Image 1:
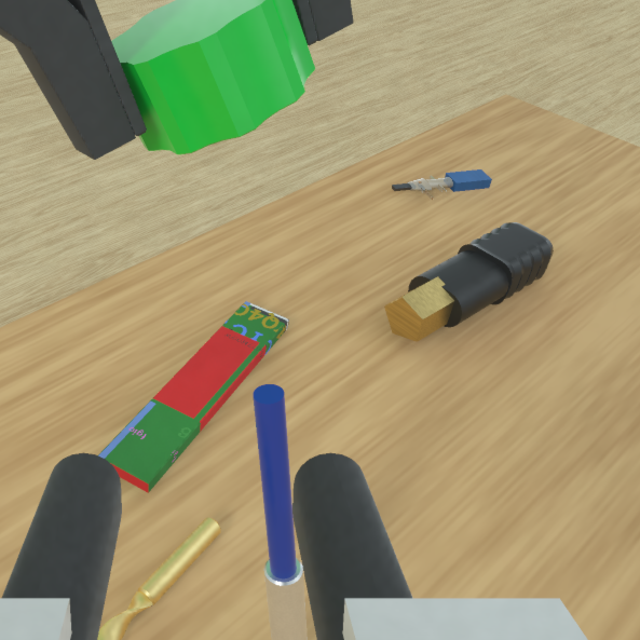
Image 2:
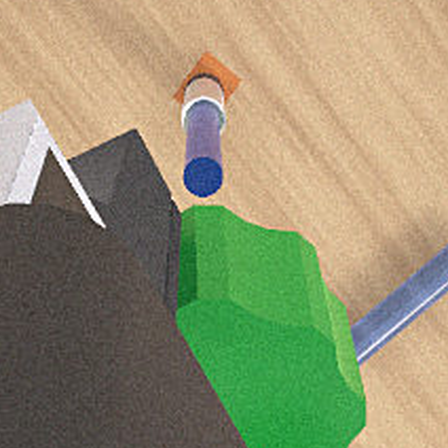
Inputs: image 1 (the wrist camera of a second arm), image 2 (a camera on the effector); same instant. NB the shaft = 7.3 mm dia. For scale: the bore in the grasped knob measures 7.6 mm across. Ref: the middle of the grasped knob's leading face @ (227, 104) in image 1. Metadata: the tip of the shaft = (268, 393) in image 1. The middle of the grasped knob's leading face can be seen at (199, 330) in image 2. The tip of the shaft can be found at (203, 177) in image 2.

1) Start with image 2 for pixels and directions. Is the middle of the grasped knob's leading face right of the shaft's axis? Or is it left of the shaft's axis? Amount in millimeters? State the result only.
0 mm

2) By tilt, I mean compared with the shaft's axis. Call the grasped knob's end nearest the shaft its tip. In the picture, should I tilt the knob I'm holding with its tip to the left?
No

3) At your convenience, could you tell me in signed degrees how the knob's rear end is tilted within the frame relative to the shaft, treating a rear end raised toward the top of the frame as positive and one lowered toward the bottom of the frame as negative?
-17°

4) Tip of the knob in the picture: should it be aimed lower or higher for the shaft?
lower

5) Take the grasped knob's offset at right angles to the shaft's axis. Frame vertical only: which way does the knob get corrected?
Toward the top
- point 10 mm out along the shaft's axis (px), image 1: (265, 359)
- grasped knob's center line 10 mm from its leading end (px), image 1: (205, 53)
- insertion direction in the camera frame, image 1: [0.11, 0.83, 0.55]
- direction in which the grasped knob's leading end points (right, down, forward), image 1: [0.39, 0.74, 0.54]
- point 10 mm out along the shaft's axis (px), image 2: (203, 189)
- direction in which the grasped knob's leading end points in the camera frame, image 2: [0.01, -0.67, 0.74]
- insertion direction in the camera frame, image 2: [0.05, -0.43, 0.90]
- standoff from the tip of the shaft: 69 mm
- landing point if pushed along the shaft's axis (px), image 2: (201, 194)
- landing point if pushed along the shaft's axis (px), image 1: (255, 394)

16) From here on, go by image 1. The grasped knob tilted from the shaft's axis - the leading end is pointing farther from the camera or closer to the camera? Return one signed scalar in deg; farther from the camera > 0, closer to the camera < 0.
3

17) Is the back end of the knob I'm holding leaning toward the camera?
Yes.
